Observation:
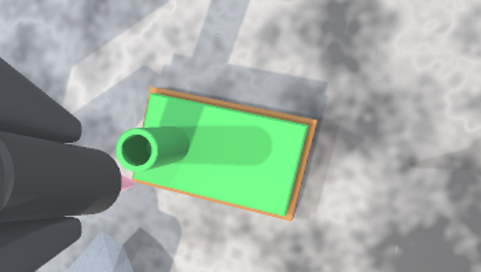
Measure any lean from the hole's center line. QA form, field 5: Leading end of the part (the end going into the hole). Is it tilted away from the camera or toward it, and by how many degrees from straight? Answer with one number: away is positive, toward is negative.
2.4°

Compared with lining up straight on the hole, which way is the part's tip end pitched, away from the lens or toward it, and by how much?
Away from the lens, 2.4°

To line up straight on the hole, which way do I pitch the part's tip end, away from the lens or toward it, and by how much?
Toward the lens, 2.4°

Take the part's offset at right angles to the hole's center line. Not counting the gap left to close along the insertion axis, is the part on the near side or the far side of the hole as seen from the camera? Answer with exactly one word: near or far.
near

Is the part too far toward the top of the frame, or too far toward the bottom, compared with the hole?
Too far toward the bottom

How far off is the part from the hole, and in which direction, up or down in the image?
9.0 mm down

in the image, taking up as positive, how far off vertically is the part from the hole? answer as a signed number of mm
-9.0 mm

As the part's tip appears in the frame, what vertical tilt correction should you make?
Tip tilted up

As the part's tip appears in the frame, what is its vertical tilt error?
Tip tilted down

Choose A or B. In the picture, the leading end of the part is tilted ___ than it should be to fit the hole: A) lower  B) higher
A
